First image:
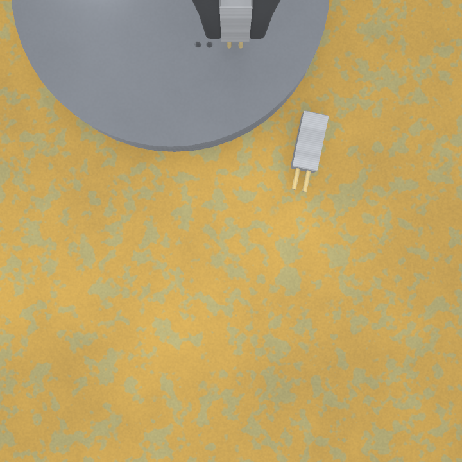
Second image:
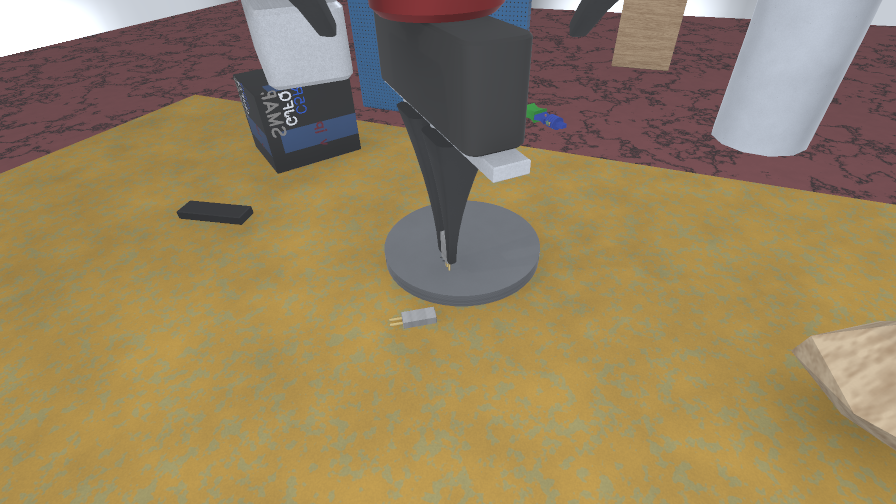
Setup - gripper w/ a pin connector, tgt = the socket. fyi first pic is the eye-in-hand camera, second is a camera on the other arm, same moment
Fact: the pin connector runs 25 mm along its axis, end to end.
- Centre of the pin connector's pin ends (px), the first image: [235, 46]
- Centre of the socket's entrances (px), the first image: [203, 44]
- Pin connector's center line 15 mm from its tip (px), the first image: [235, 19]
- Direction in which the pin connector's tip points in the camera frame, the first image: [0.00, 0.00, 1.00]
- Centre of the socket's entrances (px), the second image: [442, 258]
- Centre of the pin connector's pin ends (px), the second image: [448, 268]
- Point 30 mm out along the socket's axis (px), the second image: [440, 217]
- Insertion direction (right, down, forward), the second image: [0.03, 0.78, 0.63]
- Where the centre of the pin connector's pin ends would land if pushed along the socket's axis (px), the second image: [448, 268]
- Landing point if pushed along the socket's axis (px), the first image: [235, 46]
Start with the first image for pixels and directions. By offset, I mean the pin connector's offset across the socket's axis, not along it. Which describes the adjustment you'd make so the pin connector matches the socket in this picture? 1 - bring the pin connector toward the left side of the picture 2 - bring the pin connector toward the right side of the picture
1
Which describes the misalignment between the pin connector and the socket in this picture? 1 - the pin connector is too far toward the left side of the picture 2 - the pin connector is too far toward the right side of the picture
2
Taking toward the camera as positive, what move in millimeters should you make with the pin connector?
-1.2 mm
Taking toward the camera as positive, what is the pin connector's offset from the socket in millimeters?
1.2 mm
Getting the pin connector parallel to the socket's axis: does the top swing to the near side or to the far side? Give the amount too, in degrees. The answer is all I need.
0 deg
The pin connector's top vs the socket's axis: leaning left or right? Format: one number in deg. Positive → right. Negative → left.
0
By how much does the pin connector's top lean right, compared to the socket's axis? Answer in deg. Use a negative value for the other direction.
0
